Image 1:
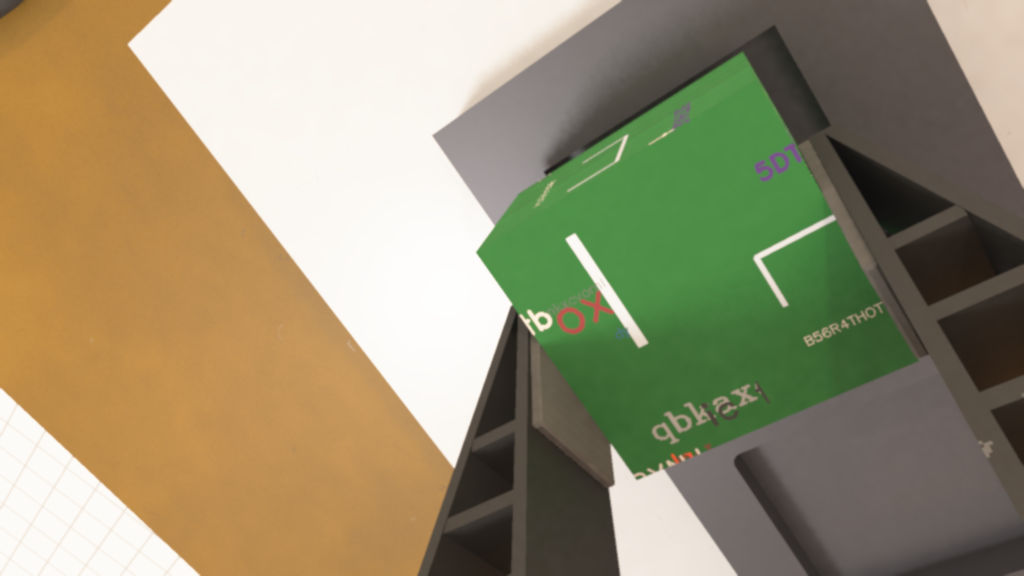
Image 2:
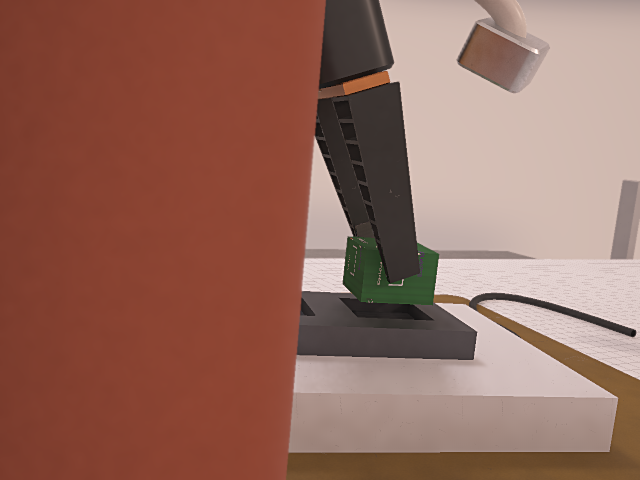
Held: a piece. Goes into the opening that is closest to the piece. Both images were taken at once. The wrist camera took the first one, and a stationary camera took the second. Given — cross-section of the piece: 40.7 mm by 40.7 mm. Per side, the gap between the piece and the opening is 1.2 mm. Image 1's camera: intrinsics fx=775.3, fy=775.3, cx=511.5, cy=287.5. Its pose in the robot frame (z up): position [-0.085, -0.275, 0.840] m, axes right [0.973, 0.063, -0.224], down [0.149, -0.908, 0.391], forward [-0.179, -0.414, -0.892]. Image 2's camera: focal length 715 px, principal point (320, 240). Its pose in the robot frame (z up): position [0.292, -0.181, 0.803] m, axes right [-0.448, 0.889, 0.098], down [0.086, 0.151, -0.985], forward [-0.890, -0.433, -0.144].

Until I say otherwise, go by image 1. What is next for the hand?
Shift the piece 4 mm to the right and 1 mm toward the viewer. Then push it straight in.
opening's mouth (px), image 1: (718, 212)
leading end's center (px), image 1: (690, 233)
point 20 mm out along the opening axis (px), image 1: (720, 254)
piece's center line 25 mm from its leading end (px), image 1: (689, 294)
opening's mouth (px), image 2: (384, 308)
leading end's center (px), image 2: (385, 294)
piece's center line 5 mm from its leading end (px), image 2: (386, 285)
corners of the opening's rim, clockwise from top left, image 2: (338, 297), (408, 301), (435, 320), (357, 317)
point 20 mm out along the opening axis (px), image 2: (388, 273)
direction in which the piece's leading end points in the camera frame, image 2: [-0.10, 0.98, 0.16]
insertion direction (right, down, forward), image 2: [-0.10, 0.98, 0.14]
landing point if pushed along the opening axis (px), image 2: (384, 306)
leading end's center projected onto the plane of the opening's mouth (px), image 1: (691, 219)
